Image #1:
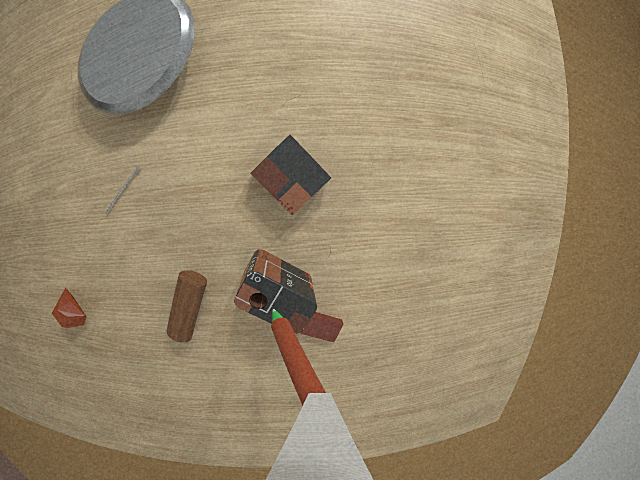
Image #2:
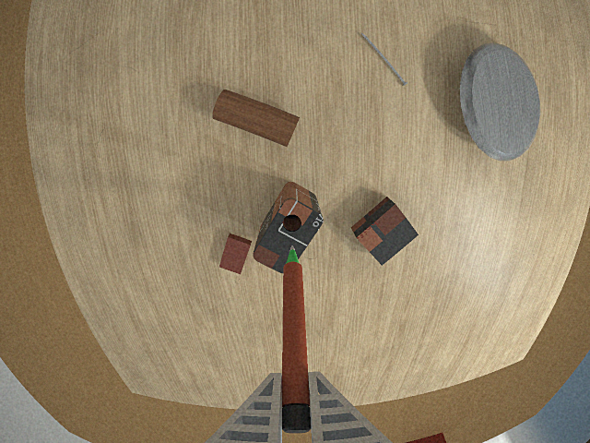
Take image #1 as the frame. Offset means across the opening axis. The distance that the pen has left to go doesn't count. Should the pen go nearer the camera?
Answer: No
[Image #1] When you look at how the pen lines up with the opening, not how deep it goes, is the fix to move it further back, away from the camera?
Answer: Yes
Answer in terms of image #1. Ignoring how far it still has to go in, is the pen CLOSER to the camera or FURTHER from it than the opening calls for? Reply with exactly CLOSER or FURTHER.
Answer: CLOSER
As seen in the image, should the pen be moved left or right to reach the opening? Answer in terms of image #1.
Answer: Left
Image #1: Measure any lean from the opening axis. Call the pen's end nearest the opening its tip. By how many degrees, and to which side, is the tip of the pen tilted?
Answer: 13° to the left
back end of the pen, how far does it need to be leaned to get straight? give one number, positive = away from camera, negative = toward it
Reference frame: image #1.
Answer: +3°
